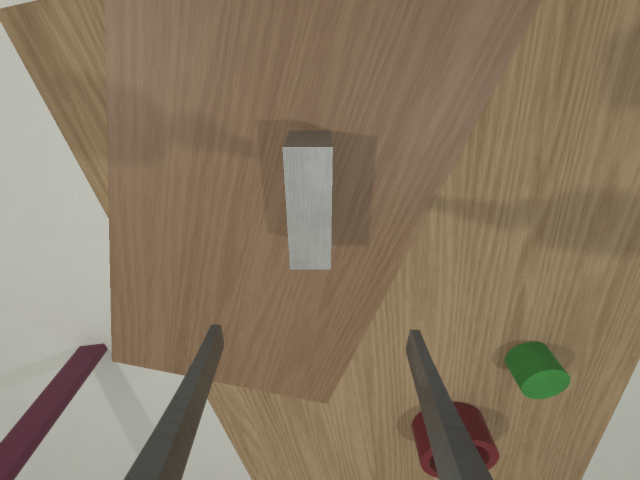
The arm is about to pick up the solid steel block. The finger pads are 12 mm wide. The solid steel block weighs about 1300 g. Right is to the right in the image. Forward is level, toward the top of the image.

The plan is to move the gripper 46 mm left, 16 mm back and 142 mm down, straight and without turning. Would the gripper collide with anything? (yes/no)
yes
